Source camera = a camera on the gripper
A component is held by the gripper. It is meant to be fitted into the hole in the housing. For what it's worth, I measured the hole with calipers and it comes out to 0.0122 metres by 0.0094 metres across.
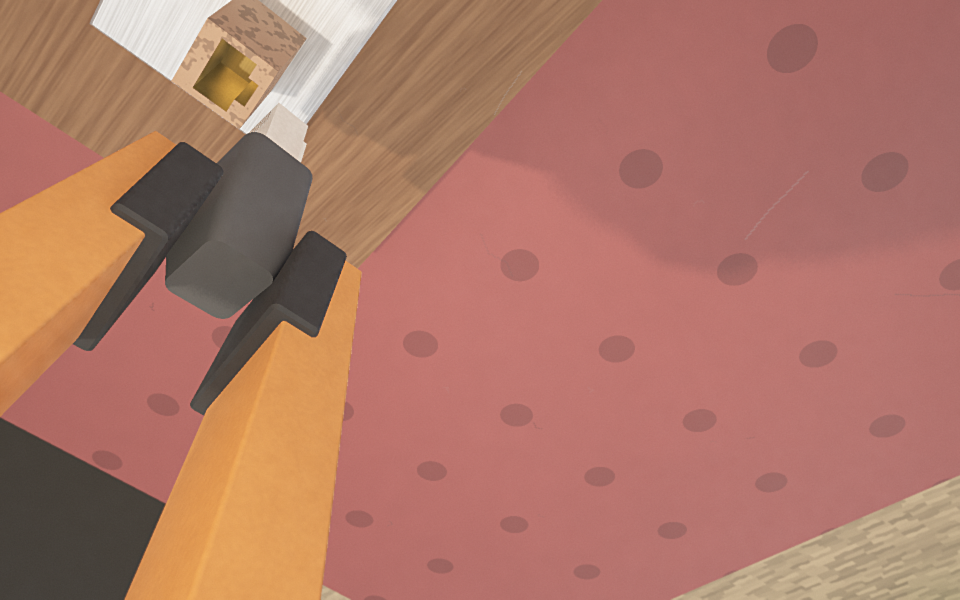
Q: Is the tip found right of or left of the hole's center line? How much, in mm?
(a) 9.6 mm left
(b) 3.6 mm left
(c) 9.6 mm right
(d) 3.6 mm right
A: c
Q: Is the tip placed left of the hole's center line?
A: No
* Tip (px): (275, 132)
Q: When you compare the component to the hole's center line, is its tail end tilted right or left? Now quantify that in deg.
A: 4° right
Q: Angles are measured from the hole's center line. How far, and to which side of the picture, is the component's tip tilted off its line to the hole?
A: 4° to the left
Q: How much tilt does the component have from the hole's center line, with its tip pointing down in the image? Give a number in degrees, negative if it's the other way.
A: -8
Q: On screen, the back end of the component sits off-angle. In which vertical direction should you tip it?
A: Up
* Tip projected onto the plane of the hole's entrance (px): (283, 121)
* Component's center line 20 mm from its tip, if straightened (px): (239, 181)
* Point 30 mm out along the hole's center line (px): (154, 143)
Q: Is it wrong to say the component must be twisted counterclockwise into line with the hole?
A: No
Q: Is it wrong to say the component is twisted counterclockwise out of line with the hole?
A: Yes
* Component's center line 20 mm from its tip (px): (251, 196)
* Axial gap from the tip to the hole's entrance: 5.3 mm
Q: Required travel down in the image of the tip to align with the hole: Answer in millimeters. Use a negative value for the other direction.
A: -8.6
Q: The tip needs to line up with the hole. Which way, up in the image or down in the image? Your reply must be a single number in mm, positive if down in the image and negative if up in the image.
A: -8.6
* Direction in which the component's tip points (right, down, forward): [-0.02, -0.71, 0.71]
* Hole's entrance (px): (224, 76)
